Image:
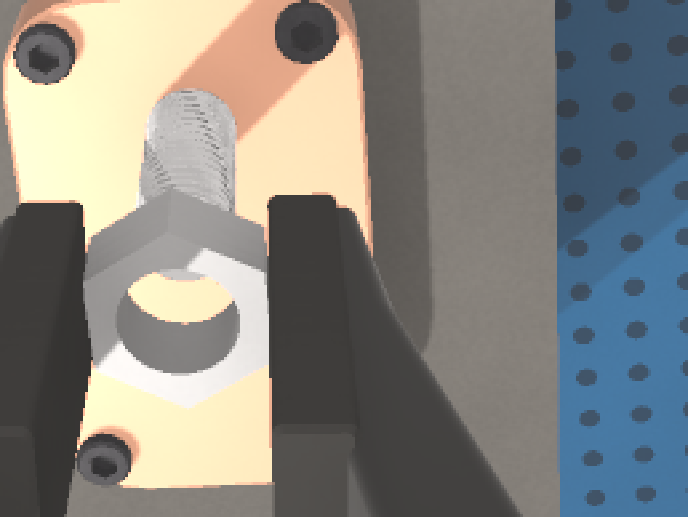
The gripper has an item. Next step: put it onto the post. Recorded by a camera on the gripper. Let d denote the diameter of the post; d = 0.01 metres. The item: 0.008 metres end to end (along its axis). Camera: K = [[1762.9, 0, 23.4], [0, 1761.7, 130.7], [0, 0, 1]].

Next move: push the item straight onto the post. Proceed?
Yes. It's lined up and straight, so guide it straight on.
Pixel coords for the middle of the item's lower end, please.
x=181, y=273
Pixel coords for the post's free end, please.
x=183, y=240
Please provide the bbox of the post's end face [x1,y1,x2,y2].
[133, 196, 233, 282]
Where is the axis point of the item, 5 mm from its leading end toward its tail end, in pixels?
x=179, y=301
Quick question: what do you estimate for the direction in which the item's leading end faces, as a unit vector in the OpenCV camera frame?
[0.12, -0.45, 0.89]
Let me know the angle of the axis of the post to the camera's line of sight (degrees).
30.1
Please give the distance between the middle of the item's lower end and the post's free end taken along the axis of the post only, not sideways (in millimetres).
6.3
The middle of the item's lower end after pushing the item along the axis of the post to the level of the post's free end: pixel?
x=183, y=238
